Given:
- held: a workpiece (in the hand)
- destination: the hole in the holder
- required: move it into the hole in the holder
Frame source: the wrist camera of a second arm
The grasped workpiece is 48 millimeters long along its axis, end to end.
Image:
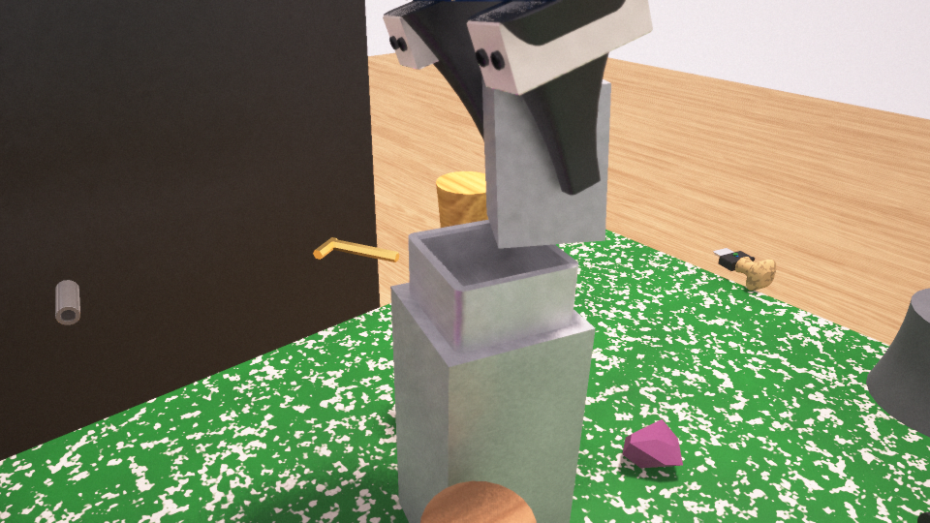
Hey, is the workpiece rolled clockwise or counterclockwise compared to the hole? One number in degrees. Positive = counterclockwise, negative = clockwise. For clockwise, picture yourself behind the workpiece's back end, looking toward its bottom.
-20
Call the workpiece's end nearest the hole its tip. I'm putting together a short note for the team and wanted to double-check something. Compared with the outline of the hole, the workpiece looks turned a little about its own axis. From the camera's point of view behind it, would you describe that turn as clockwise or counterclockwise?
Clockwise
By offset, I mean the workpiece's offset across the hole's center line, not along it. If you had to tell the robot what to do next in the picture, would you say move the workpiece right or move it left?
I'd say move it left.
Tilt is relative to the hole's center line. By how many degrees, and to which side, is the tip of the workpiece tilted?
4° to the right
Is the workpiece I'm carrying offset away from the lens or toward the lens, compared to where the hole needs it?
It's offset away from the lens.
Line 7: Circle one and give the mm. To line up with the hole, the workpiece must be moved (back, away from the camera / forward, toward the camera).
Forward, toward the camera, 10.1 mm
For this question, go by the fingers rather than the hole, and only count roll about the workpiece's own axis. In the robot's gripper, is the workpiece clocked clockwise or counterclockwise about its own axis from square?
Clockwise
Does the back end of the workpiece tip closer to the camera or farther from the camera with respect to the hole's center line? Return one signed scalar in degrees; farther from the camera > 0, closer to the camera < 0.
4
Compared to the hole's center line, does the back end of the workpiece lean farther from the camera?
Yes
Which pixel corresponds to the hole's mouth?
(490, 249)
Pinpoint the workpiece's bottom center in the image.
(542, 226)
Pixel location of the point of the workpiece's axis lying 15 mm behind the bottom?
(542, 182)
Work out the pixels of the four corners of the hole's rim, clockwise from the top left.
(420, 236), (511, 220), (565, 262), (464, 284)
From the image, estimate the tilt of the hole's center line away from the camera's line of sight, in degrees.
63
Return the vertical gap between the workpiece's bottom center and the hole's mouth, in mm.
4.6
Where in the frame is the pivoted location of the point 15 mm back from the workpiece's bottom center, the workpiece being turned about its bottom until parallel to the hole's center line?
(545, 183)
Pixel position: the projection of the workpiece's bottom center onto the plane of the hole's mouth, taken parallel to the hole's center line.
(541, 238)
